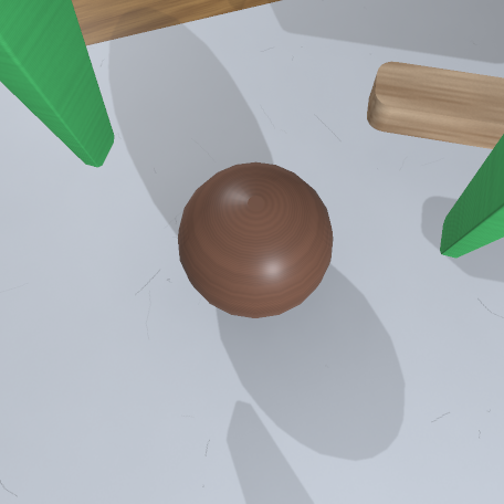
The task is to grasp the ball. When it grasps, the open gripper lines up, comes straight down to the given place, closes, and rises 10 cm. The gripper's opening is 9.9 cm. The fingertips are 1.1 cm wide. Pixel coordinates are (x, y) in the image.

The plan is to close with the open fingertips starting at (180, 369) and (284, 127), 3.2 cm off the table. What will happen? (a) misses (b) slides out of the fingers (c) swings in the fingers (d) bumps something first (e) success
e
